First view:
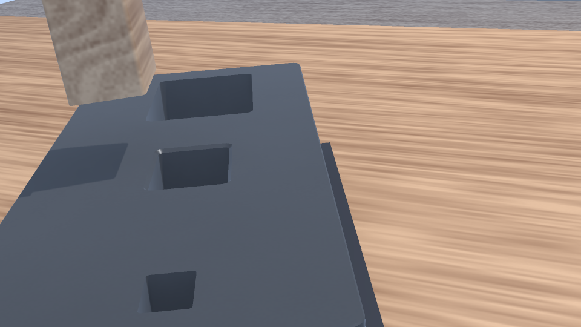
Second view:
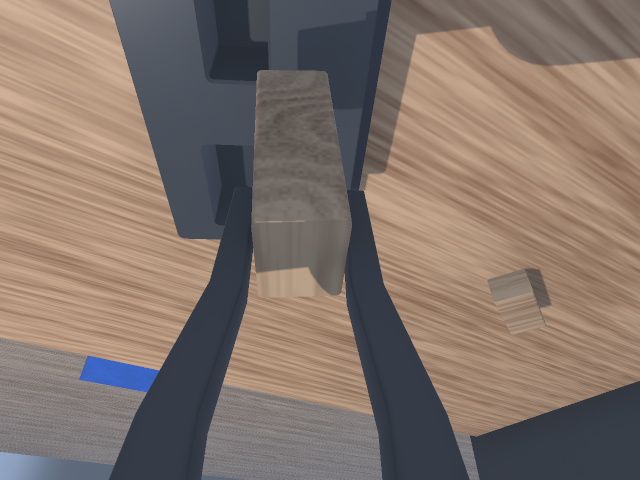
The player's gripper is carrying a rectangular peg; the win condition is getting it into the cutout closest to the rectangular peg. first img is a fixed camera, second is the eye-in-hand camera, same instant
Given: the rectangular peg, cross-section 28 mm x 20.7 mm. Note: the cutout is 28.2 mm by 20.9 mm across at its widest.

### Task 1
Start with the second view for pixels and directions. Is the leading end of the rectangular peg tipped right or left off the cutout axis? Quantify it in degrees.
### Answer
Left, 3 degrees
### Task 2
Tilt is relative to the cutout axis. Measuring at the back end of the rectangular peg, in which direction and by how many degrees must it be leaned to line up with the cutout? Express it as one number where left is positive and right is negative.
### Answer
+3°
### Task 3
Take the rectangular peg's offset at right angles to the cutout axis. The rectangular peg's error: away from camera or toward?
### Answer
Away from the camera.
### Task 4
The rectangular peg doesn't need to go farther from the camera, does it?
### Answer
No, it doesn't.
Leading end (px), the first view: (115, 85)
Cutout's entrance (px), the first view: (190, 165)
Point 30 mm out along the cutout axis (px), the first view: (176, 59)
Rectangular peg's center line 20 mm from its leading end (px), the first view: (98, 14)
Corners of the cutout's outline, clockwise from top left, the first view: (158, 150), (229, 143), (227, 182), (146, 189)
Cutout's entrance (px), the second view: (235, 41)
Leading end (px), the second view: (292, 112)
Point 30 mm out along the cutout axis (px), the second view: (223, 92)
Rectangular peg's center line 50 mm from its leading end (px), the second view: (299, 231)
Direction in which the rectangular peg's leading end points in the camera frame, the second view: [-0.07, -0.76, 0.64]
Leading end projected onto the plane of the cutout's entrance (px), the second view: (294, 76)
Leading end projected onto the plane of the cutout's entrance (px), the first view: (127, 156)
